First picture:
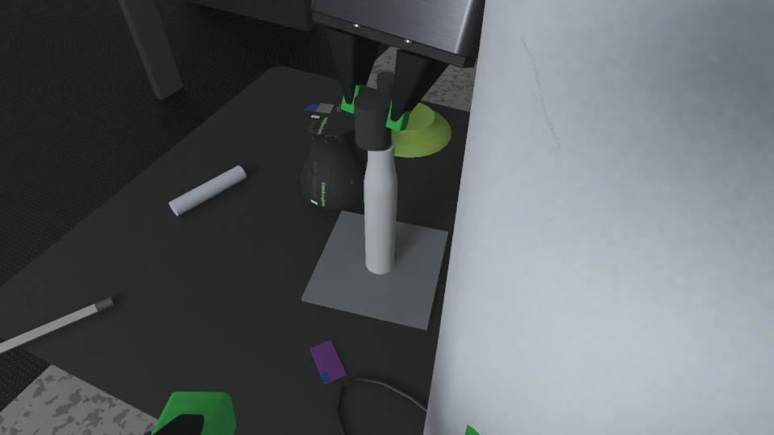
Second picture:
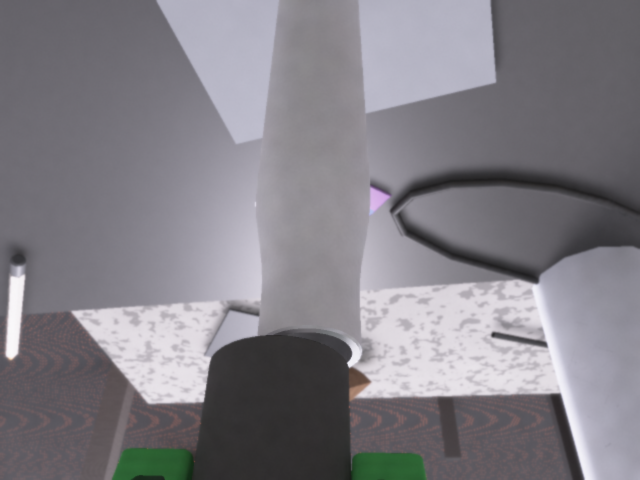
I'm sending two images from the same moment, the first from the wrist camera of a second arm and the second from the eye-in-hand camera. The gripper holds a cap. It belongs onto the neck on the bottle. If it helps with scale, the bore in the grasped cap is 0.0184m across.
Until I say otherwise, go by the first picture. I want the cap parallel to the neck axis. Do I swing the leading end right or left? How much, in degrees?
0 degrees

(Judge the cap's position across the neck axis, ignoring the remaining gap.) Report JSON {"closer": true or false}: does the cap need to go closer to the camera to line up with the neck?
{"closer": true}

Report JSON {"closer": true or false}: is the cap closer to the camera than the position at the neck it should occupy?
{"closer": false}
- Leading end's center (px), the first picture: x=373, y=140
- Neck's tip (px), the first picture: x=381, y=143
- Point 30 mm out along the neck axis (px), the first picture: x=381, y=103
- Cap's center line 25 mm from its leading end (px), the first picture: x=373, y=107
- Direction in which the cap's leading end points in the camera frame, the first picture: [-0.02, 0.69, 0.72]
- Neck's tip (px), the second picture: x=308, y=353
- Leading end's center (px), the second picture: x=279, y=368
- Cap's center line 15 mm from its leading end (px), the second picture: x=273, y=460
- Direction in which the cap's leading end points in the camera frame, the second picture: [0.01, -0.78, 0.63]
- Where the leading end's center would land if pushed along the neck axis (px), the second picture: x=280, y=358
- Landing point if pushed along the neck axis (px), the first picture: x=373, y=142
